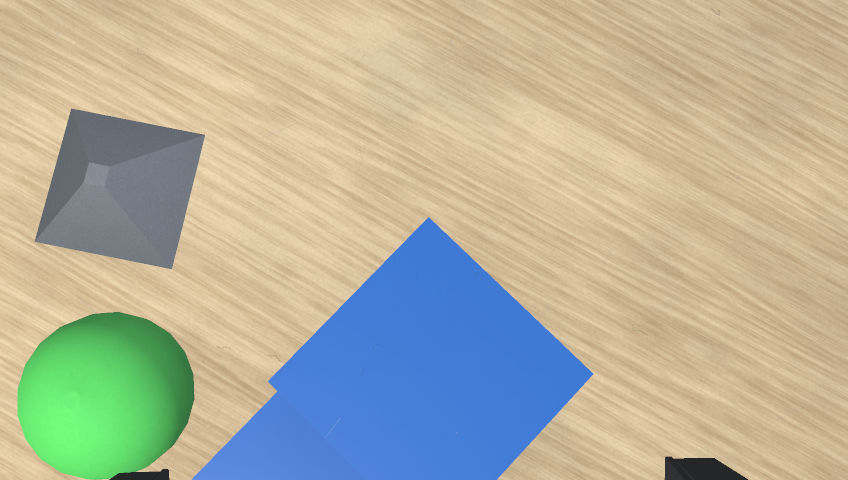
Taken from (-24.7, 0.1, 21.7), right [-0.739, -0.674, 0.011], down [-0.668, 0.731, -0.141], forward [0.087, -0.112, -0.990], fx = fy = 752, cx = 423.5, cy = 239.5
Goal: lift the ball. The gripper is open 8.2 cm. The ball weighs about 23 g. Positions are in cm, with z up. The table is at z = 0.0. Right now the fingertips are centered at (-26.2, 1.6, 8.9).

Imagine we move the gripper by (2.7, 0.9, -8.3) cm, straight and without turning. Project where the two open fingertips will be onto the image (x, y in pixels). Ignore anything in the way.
(174, 387) and (471, 380)

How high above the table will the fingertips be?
0.6 cm

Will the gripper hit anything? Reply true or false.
true

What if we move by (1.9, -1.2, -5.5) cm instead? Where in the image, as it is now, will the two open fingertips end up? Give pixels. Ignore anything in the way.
(223, 348) and (561, 340)

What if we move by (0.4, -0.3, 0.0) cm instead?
(162, 452) and (654, 439)

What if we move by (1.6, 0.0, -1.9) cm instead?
(143, 408) and (570, 398)
